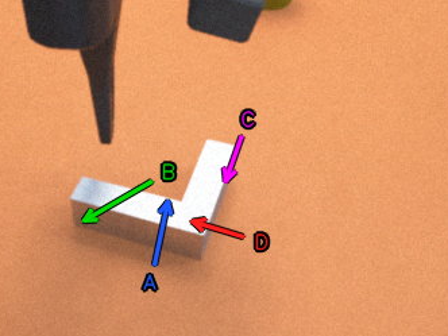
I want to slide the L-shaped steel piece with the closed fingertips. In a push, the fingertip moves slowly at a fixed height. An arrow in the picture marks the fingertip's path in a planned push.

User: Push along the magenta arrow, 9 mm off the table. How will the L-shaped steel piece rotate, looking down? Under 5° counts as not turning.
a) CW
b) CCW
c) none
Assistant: a
